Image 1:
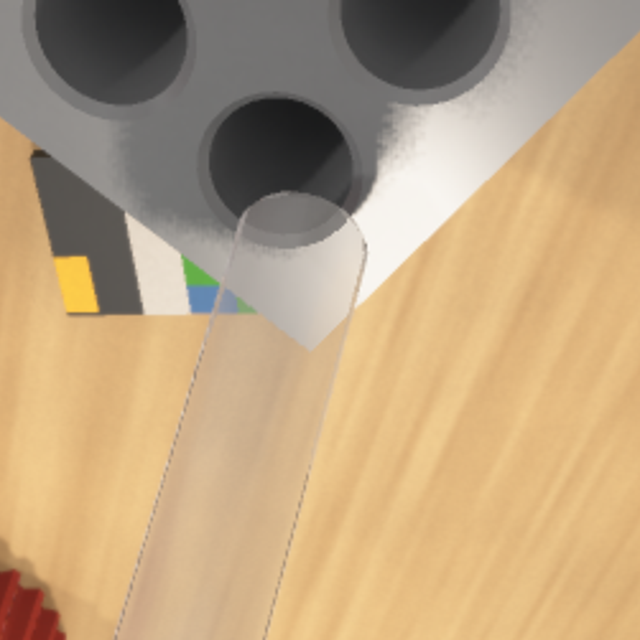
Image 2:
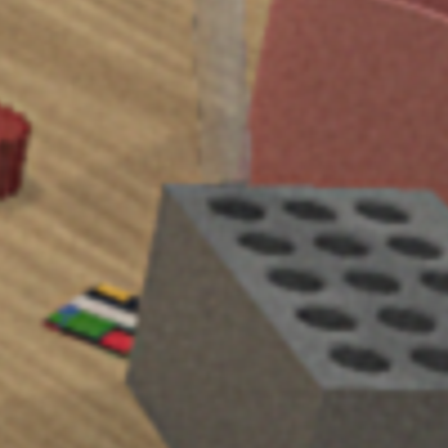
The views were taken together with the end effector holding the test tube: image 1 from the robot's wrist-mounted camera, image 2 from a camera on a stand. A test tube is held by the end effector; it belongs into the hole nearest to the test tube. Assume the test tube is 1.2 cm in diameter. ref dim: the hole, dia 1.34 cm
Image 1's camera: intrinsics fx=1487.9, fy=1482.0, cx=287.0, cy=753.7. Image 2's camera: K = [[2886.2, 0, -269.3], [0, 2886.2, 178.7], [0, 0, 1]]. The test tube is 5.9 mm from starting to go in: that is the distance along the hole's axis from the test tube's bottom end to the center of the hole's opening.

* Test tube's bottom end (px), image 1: (305, 234)
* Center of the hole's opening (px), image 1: (279, 173)
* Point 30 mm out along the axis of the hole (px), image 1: (233, 369)
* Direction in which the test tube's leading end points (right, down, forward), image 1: [0.23, -0.92, 0.33]
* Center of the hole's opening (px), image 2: (237, 207)
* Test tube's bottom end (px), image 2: (226, 184)
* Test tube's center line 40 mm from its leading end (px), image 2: (218, 16)
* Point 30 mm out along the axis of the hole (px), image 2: (260, 91)
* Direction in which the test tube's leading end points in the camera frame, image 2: [0.07, 0.99, 0.10]
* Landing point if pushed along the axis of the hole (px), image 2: (222, 206)
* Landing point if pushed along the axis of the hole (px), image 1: (312, 199)
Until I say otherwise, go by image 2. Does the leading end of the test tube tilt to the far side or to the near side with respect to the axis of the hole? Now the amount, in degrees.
Near side, 15°
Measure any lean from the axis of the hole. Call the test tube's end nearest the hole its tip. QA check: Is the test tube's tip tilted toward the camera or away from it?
The tip is tilted 15° toward the camera.
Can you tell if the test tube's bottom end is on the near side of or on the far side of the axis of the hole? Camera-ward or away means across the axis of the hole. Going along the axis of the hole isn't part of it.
Near side
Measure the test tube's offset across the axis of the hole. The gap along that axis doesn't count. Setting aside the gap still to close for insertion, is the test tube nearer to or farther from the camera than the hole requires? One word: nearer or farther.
nearer
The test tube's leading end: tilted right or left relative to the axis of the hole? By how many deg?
Right, 14°
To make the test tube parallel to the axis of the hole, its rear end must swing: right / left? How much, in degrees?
Right, 14°
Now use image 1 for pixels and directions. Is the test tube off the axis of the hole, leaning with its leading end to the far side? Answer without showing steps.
No
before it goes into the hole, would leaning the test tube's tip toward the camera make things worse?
yes
